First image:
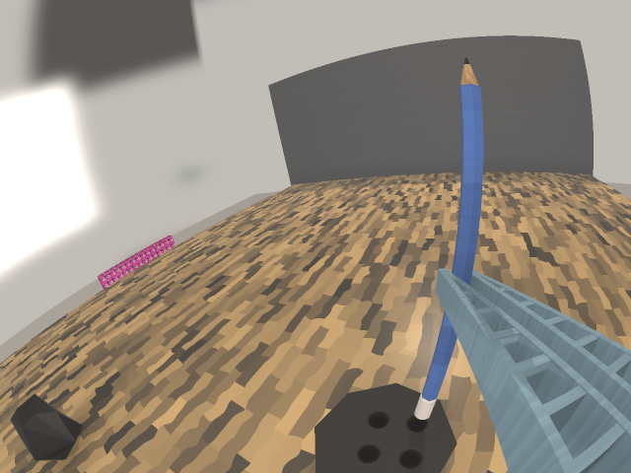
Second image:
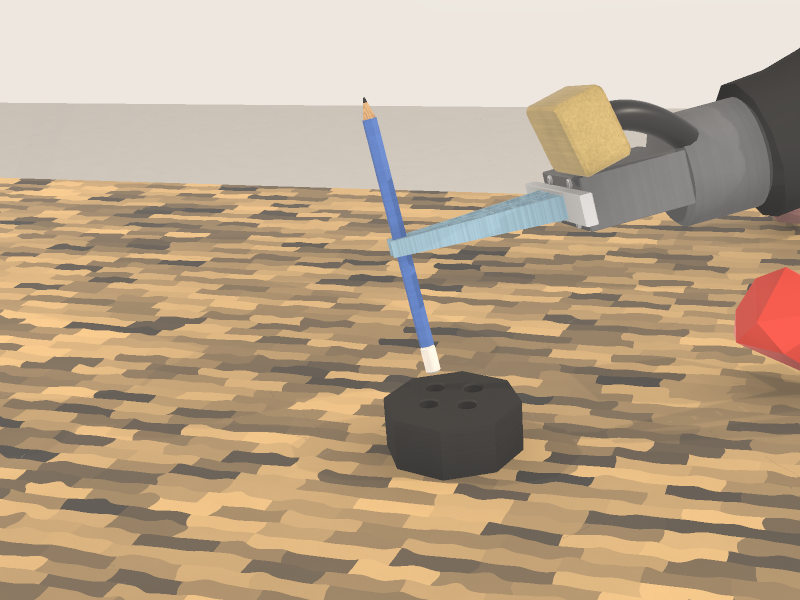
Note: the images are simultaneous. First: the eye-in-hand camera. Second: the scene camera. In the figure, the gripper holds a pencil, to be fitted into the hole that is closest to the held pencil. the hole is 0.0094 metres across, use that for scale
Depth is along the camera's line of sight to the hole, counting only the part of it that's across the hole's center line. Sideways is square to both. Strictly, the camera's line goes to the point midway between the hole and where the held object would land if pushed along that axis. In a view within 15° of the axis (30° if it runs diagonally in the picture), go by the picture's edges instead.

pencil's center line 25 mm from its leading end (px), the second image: [421, 323]
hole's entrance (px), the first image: [417, 422]
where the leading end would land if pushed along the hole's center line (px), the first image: [420, 421]
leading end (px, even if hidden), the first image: [421, 415]
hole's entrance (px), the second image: [435, 387]
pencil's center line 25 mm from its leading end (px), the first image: [436, 375]
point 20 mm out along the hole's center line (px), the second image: [432, 349]
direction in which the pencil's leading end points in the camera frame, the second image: [0.24, 0.95, 0.17]
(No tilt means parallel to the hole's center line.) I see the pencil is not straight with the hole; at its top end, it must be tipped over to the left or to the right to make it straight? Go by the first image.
It must be tipped to the left.
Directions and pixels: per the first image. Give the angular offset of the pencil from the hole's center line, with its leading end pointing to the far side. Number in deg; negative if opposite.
-12
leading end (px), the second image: [433, 372]
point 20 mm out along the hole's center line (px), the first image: [420, 402]
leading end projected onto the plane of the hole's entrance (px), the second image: [434, 385]
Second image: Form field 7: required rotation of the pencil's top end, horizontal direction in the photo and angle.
Right, 10°
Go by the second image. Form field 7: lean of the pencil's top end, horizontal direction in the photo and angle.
Left, 10°
